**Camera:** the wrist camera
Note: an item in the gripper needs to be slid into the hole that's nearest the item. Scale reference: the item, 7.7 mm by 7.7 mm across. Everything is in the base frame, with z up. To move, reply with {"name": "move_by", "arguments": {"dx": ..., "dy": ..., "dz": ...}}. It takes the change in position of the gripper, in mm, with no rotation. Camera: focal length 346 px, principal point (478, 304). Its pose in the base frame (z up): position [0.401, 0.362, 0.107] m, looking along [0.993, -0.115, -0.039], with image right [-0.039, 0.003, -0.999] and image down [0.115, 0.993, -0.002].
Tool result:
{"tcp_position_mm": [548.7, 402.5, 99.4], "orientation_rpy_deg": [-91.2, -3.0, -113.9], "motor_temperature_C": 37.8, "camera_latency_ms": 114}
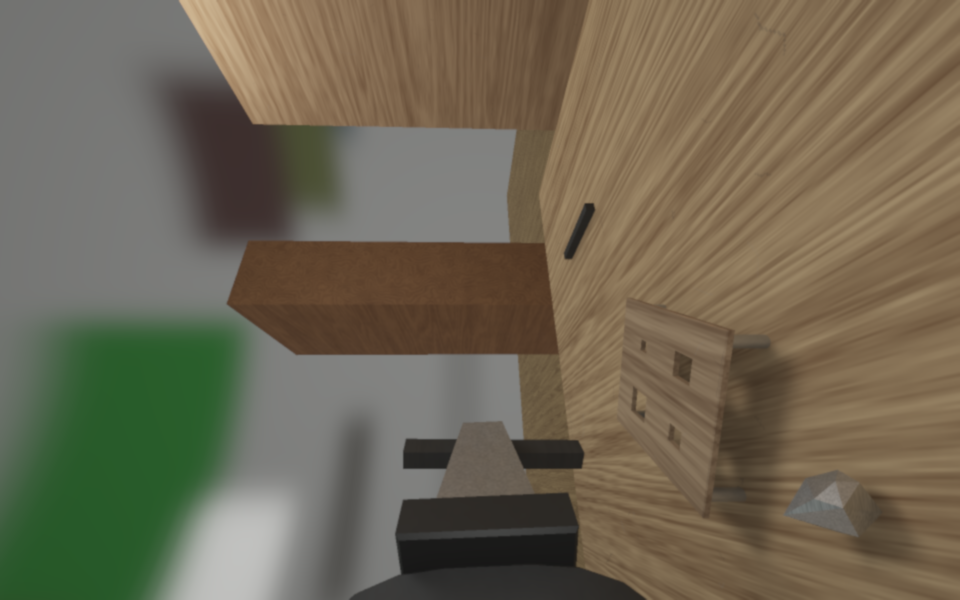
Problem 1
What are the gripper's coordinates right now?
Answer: [548.7, 402.5, 99.4]
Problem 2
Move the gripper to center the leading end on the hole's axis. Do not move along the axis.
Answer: {"name": "move_by", "arguments": {"dx": 4.5, "dy": -5.1, "dz": 0.0}}
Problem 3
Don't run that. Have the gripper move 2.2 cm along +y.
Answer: {"name": "move_by", "arguments": {"dx": 0.0, "dy": 22.0, "dz": 0.0}}
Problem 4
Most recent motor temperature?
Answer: 37.8 C
